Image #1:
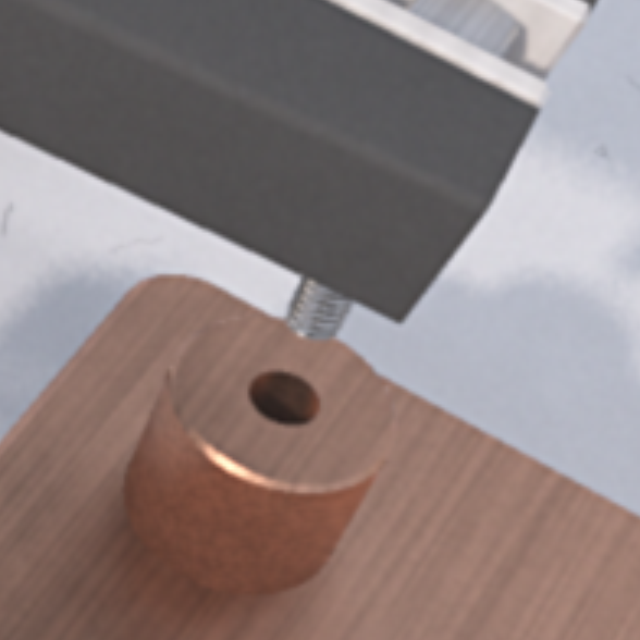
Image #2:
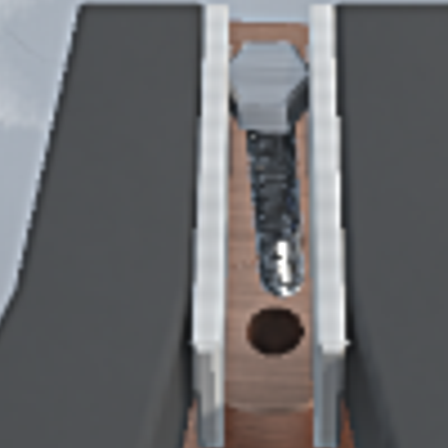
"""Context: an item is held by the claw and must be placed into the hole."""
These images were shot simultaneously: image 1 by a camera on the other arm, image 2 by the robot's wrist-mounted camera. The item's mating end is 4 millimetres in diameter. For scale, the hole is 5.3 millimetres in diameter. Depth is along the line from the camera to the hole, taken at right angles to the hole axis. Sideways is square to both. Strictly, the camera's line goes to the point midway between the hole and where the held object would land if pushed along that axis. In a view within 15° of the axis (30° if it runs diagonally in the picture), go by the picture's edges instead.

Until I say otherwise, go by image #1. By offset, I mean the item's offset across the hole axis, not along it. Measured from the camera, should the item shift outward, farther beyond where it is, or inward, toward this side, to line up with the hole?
Outward

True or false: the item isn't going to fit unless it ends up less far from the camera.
False

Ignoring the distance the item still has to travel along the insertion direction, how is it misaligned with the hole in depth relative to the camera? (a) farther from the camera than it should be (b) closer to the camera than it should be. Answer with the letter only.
b

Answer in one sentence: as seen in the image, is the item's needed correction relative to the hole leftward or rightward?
Its needed correction is rightward.

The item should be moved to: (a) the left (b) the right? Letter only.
b
